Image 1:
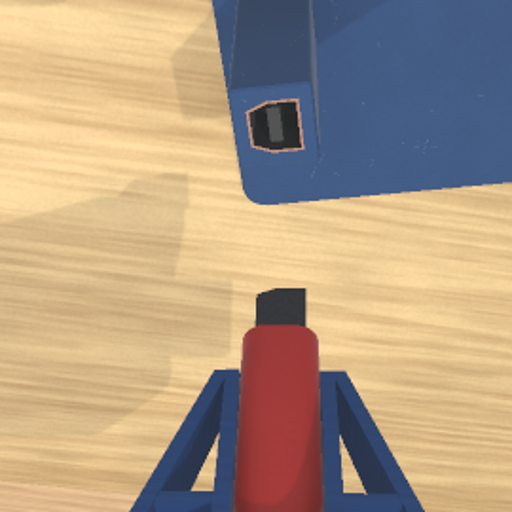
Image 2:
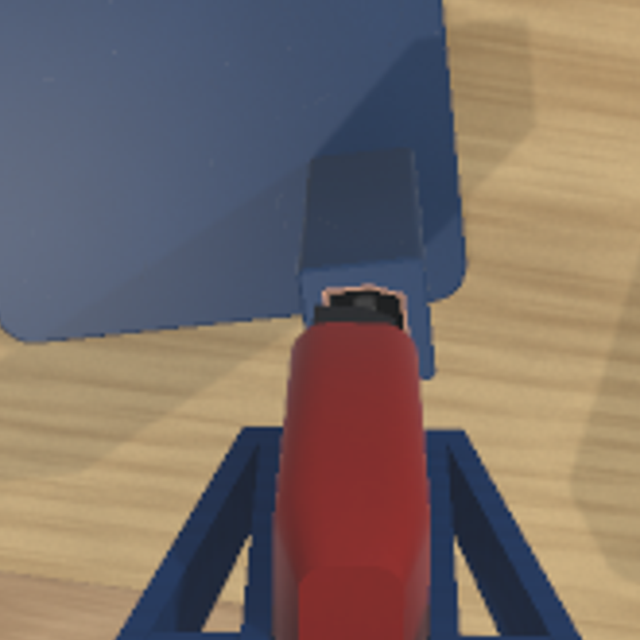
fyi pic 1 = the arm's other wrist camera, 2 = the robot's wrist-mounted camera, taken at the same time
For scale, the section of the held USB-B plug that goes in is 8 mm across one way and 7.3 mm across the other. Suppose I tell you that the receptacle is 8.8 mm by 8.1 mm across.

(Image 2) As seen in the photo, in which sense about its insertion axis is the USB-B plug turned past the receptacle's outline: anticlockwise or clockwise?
clockwise
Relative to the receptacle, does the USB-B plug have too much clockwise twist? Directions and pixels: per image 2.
Yes.
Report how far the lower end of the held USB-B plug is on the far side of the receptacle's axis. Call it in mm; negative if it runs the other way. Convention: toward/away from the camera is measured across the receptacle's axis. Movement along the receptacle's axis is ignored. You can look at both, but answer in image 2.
-11.6
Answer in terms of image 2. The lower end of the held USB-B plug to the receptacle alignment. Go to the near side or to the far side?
far side
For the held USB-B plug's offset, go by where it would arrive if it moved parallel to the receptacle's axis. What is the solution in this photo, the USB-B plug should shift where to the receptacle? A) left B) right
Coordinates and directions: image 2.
B
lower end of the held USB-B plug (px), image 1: [280, 307]
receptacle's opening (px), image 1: [274, 126]
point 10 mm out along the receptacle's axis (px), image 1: [274, 157]
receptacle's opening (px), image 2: [367, 326]
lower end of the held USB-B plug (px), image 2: [354, 346]
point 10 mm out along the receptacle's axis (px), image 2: [367, 361]
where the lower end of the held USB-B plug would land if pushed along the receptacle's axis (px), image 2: [356, 227]
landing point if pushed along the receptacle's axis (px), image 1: [282, 185]
